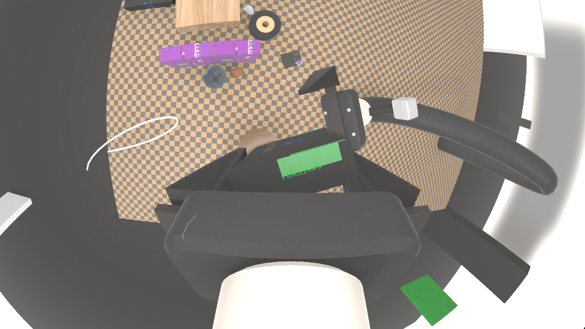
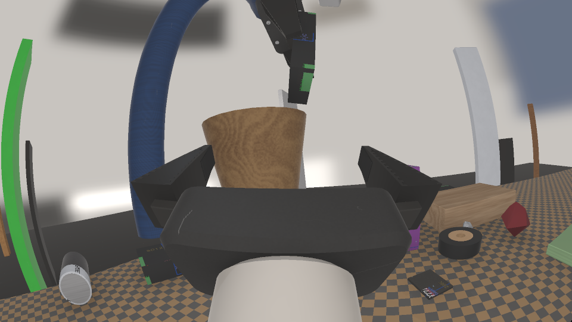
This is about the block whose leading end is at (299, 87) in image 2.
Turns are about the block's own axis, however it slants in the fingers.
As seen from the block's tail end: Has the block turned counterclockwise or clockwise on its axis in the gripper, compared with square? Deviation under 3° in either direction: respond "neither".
counterclockwise
